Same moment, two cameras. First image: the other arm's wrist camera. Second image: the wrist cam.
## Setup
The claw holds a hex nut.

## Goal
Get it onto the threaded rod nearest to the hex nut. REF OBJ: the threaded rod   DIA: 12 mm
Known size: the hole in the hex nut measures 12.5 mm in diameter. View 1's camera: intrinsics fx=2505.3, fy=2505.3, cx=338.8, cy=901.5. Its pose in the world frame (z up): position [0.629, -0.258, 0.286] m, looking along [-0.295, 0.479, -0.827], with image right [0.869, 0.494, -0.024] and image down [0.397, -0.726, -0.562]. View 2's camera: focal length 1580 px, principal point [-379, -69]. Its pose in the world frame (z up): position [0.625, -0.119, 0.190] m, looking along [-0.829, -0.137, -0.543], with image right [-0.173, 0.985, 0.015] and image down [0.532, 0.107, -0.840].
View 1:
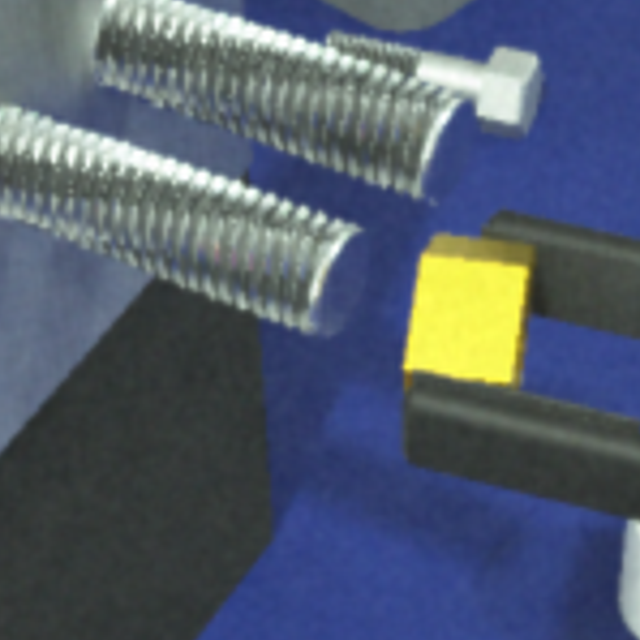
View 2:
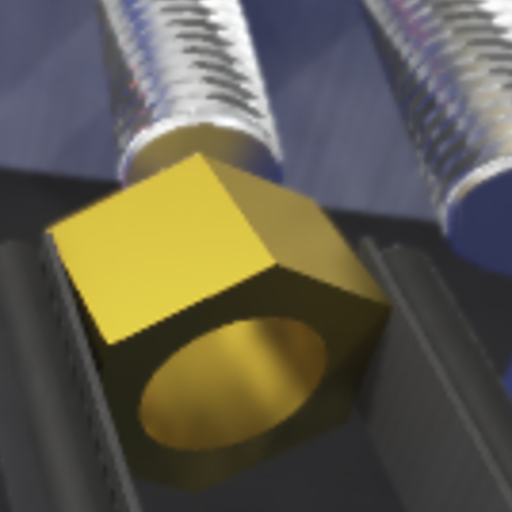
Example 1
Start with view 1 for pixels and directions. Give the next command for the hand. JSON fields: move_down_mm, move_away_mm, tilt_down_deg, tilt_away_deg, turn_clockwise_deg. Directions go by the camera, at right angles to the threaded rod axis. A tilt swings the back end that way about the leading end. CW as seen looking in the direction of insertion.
{"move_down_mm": -2.7, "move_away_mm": 3.2, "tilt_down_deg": 13, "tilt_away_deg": -15, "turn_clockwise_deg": 0}
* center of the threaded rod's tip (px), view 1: [343, 284]
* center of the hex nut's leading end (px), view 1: [417, 341]
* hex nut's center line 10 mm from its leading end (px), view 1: [517, 354]
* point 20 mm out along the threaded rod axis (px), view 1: [519, 350]
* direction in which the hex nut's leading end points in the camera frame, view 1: [-0.98, -0.14, 0.10]
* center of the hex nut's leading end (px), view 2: [162, 269]
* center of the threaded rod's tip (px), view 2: [202, 179]
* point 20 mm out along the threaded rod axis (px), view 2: [242, 385]
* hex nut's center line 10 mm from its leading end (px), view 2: [231, 383]
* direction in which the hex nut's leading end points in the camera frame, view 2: [-0.17, -0.56, 0.81]
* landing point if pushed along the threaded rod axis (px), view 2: [146, 167]
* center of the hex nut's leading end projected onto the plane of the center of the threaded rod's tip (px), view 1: [323, 306]
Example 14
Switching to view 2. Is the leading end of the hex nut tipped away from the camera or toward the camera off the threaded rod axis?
toward
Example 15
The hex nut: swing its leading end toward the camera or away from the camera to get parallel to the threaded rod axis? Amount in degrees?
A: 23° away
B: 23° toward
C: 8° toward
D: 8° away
D
